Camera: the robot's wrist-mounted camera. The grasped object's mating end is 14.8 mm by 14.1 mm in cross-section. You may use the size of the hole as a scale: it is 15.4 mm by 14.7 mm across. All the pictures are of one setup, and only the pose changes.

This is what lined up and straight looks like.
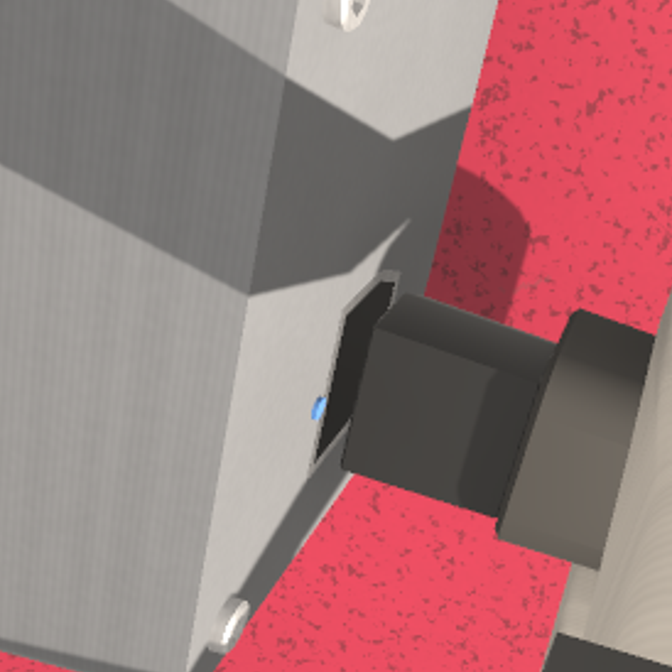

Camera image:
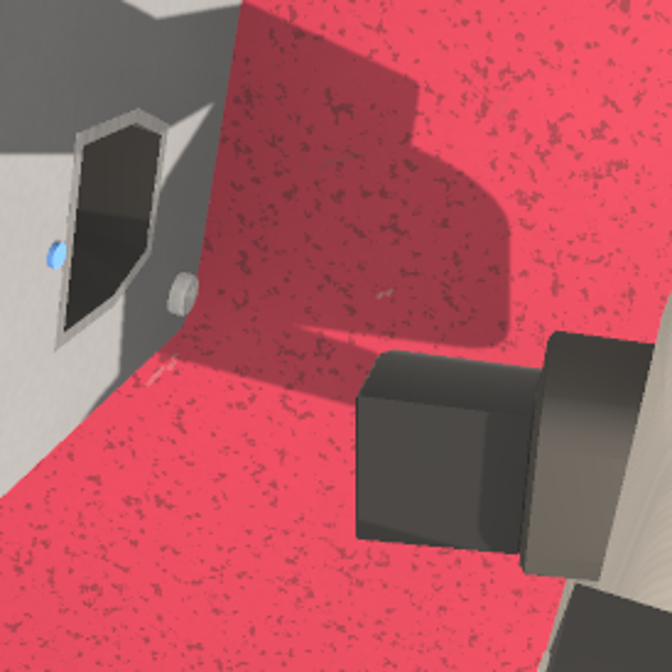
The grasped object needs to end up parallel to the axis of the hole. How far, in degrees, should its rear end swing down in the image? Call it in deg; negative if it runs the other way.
9
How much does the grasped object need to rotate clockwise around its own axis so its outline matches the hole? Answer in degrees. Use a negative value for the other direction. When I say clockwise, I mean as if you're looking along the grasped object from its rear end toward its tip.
2
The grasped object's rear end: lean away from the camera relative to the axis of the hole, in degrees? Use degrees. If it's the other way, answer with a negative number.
-5
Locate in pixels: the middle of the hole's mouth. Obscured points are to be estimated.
(116, 216)
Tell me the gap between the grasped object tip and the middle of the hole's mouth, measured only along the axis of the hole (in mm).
23.2

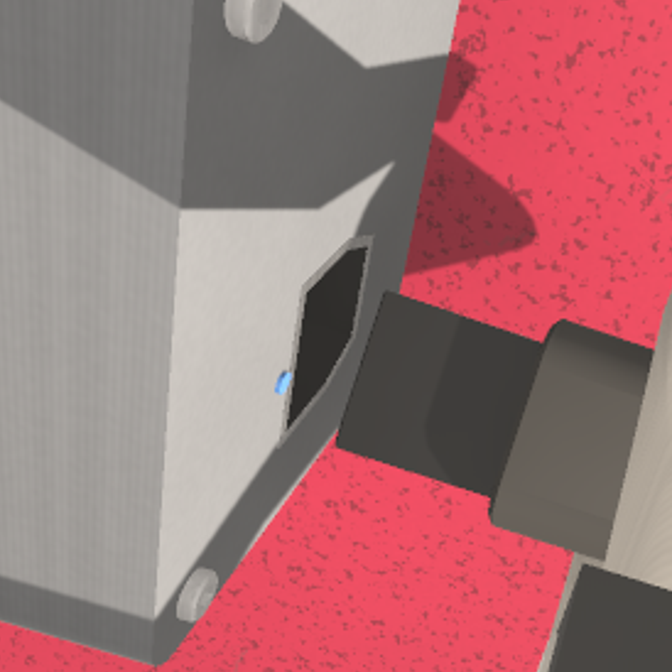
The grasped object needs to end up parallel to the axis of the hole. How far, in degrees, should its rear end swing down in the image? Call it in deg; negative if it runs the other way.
1
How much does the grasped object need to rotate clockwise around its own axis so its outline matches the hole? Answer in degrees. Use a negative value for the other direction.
-32
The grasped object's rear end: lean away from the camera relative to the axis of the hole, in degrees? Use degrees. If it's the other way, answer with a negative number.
-4
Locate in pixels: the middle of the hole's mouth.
(329, 326)
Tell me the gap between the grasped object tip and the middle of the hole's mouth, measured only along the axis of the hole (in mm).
5.5

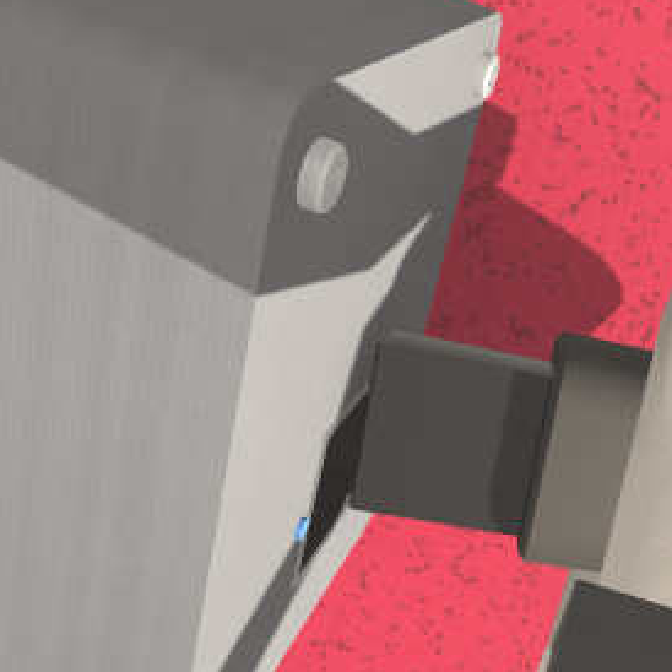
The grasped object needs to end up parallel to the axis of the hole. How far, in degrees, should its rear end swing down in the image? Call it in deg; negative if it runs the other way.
8
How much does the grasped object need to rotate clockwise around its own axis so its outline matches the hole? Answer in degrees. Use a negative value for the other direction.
-17
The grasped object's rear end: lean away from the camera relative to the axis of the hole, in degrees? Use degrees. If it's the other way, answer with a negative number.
4
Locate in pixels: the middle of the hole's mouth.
(342, 469)
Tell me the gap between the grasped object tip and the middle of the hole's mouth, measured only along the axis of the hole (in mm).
1.7

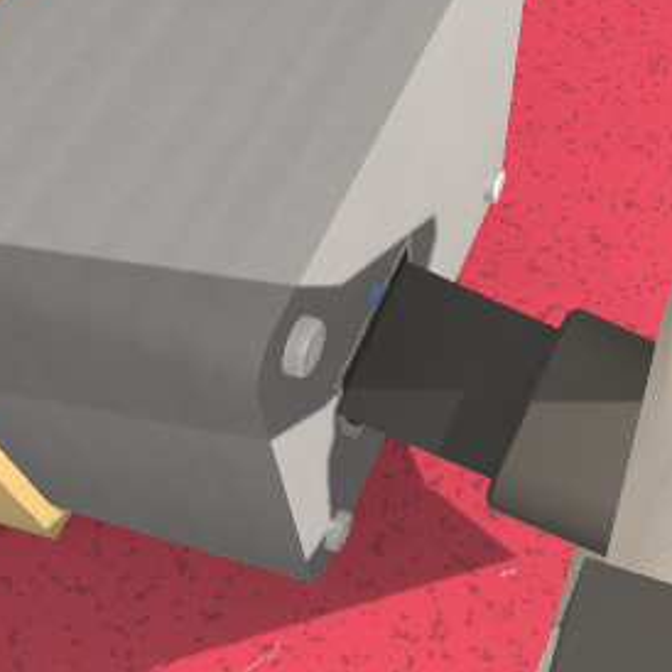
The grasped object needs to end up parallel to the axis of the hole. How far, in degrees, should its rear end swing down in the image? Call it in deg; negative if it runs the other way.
-5
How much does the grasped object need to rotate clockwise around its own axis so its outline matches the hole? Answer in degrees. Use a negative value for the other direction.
27
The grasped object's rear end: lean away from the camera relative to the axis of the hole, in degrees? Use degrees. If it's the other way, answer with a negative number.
-3
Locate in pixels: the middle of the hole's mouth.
(377, 348)
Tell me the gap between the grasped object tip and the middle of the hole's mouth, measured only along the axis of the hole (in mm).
1.1

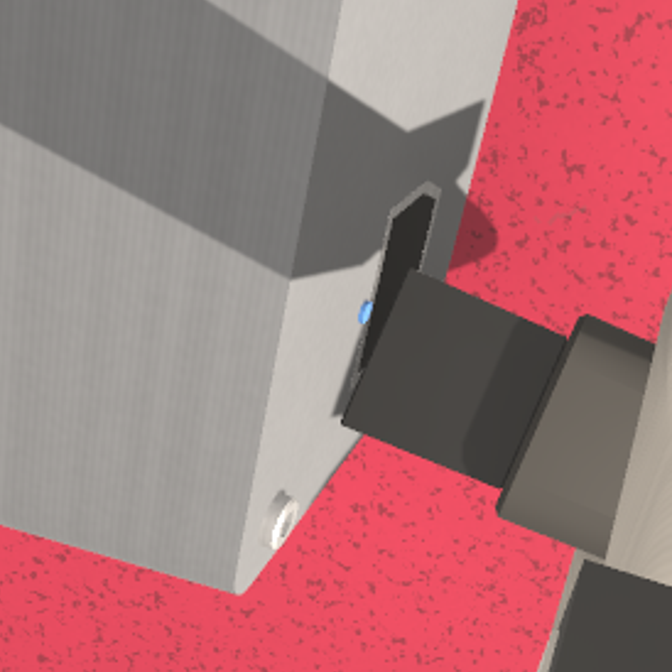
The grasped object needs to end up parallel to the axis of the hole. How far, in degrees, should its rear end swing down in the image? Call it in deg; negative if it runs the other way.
-4
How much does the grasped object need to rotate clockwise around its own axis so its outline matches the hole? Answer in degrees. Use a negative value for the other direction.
-24
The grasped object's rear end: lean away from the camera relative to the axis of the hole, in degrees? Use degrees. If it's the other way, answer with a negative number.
2
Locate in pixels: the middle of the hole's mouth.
(400, 272)
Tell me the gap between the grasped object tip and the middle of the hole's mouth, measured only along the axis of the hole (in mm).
1.2

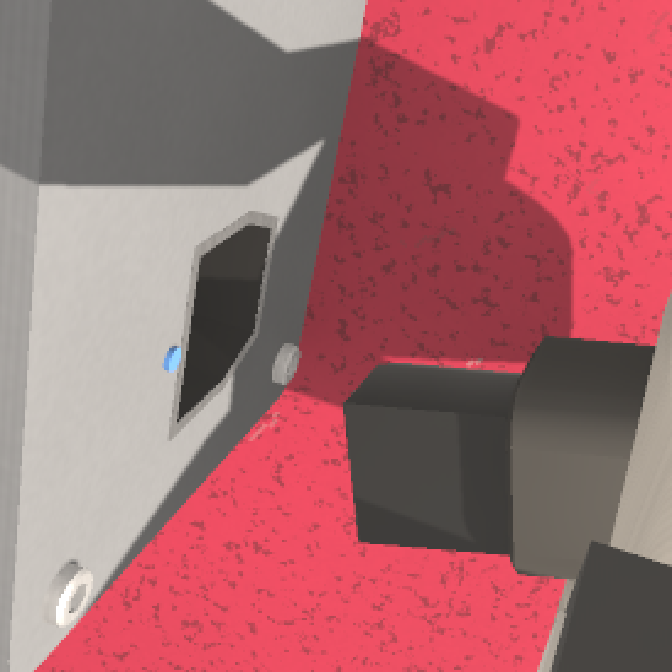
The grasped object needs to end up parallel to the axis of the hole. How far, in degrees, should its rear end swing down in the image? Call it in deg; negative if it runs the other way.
13
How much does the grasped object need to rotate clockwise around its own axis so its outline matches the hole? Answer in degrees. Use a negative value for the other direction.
0
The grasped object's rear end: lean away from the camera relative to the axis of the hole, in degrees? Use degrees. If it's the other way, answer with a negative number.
-11
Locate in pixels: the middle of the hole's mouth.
(227, 310)
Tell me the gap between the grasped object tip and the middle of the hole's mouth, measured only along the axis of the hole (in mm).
13.5

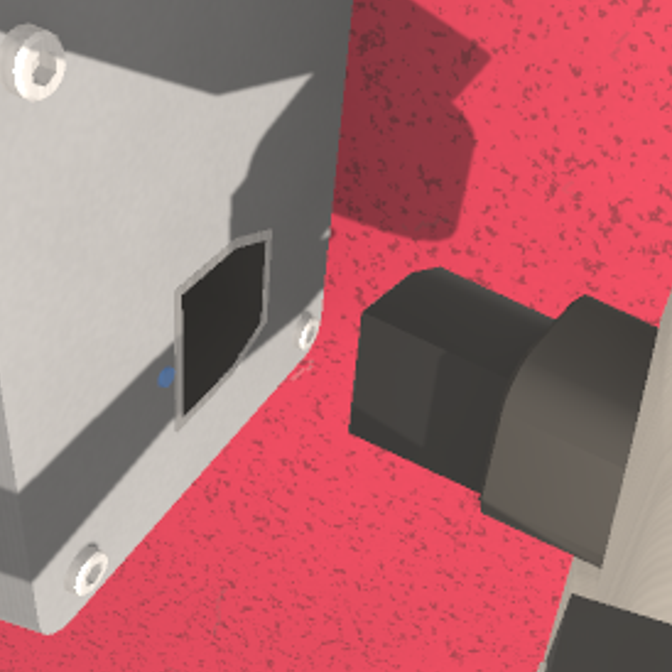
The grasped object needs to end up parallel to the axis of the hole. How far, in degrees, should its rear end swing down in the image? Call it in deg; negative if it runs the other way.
-4
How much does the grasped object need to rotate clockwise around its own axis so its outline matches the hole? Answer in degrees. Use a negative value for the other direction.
-1
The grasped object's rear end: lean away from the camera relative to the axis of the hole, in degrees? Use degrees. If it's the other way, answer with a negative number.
-7
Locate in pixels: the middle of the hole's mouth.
(225, 318)
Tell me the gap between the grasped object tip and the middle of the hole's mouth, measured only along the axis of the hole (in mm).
16.7
